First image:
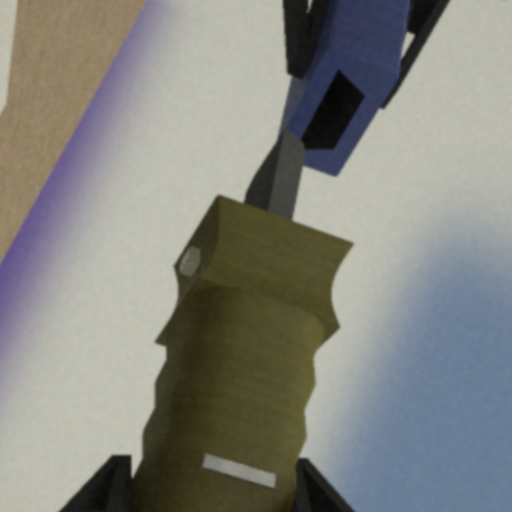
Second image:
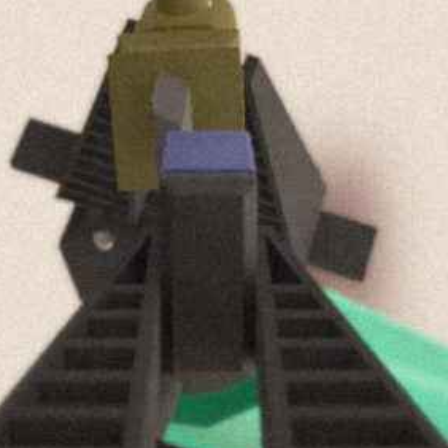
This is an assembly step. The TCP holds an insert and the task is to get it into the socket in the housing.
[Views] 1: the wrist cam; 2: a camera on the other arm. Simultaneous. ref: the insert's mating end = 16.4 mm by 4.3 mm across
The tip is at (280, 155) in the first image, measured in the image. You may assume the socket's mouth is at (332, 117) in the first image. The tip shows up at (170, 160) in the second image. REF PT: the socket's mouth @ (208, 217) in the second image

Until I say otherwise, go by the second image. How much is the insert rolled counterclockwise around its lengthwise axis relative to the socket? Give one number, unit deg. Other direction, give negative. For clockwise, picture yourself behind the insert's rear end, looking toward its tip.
-3

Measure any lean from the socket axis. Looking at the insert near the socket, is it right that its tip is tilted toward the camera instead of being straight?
No

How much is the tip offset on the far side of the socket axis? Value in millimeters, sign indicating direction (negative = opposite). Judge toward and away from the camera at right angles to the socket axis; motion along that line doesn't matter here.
-6

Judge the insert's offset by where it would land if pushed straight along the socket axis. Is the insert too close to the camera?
Yes.

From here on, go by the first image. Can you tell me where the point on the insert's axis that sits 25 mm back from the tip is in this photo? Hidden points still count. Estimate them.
(250, 298)

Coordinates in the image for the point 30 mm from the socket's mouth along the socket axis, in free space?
(301, 279)

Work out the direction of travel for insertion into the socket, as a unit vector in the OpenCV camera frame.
[0.19, -0.83, 0.53]

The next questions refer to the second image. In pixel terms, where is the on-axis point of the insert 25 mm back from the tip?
(180, 106)

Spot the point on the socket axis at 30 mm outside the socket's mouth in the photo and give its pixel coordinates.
(208, 160)

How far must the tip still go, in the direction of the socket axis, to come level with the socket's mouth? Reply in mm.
4 mm

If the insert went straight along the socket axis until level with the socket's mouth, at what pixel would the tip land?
(169, 168)

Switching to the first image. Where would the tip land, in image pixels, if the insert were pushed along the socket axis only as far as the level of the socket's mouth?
(285, 134)
